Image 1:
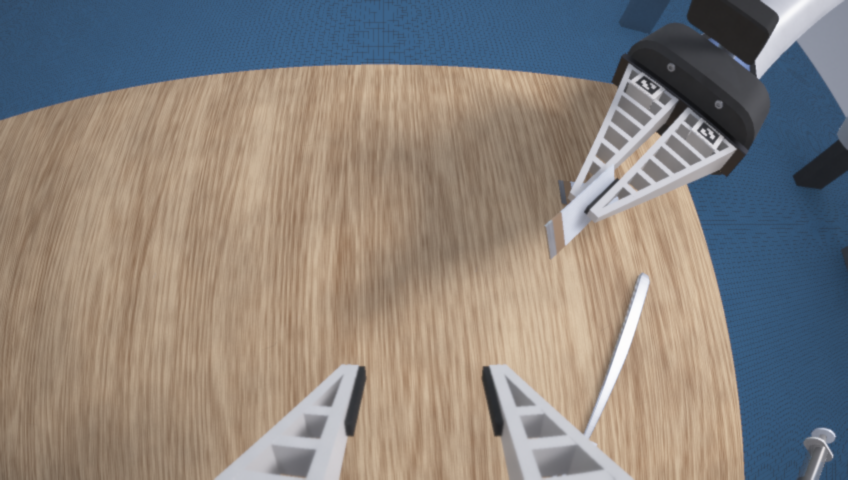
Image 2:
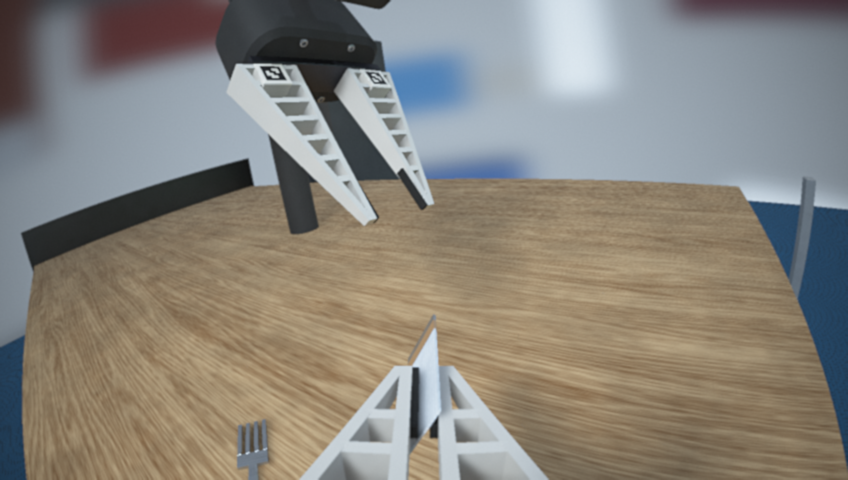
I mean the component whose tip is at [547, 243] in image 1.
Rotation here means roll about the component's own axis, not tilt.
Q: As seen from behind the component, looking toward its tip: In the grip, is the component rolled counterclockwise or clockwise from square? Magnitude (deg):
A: 26 deg clockwise
